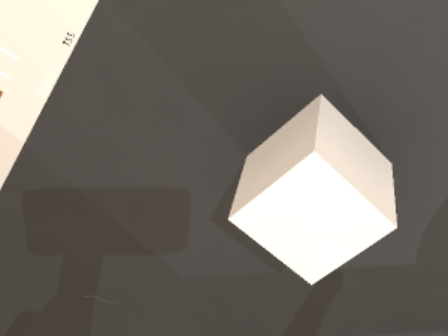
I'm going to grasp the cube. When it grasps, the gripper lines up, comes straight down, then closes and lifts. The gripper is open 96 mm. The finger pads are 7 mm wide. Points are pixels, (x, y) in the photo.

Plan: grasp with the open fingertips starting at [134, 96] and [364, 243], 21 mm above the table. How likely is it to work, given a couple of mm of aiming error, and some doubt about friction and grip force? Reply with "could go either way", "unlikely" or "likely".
likely
